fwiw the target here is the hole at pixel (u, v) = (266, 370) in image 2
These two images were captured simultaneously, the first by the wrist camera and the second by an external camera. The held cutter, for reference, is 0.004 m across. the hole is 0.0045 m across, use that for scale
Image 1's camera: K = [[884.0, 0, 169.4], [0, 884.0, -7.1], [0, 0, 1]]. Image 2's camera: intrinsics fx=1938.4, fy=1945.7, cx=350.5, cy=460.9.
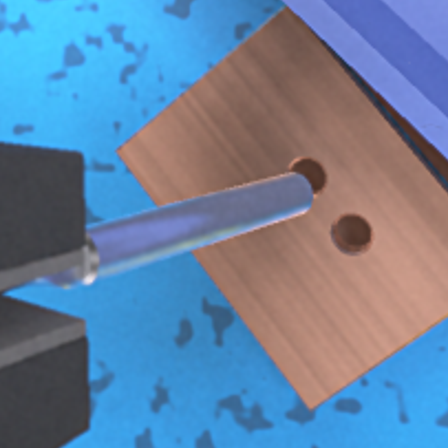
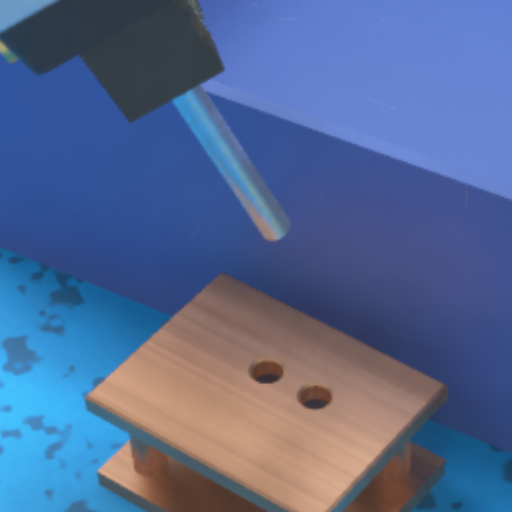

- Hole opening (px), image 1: (306, 177)
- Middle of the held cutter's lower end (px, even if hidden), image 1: (297, 192)
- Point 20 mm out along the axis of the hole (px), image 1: (269, 217)
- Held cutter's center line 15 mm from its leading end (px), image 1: (196, 222)
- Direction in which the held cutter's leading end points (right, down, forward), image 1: [0.67, 0.00, 0.74]
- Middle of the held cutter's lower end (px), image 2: (277, 230)
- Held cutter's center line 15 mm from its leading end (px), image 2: (228, 155)
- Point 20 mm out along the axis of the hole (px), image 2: (259, 264)
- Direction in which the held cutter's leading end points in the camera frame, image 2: [0.39, 0.54, 0.75]
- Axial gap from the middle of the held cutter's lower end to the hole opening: 22 mm
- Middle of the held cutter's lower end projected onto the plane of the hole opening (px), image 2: (284, 350)
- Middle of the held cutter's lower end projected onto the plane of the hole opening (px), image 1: (333, 152)
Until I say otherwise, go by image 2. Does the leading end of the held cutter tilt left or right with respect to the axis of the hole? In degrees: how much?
22° right
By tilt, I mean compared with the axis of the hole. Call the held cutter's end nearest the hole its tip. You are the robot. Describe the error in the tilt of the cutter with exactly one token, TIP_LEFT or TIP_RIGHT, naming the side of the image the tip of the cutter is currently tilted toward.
TIP_RIGHT
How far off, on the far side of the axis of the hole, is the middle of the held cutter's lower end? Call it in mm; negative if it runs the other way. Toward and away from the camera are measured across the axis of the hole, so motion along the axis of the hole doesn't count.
4
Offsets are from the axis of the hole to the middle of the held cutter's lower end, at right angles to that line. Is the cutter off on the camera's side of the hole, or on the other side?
the other side
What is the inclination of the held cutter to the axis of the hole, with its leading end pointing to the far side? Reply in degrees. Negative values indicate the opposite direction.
4
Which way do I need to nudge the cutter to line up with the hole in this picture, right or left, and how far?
Left, 3 mm
